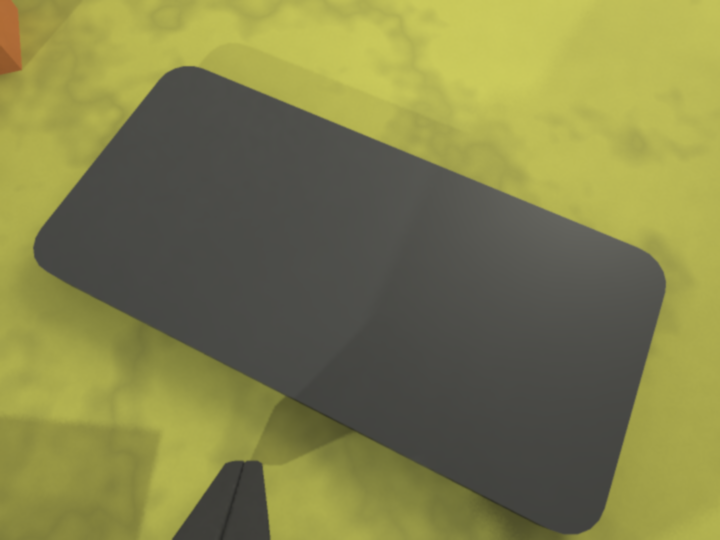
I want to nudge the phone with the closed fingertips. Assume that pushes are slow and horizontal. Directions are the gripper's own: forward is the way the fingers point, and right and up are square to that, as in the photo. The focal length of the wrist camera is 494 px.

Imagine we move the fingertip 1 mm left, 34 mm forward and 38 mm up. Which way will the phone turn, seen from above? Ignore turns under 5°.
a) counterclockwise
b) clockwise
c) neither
b

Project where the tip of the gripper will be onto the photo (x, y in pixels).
[258, 255]

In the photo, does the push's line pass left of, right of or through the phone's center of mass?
Left of it

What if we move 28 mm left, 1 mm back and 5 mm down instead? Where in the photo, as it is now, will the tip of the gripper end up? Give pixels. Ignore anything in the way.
[119, 490]

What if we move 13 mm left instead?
[184, 471]
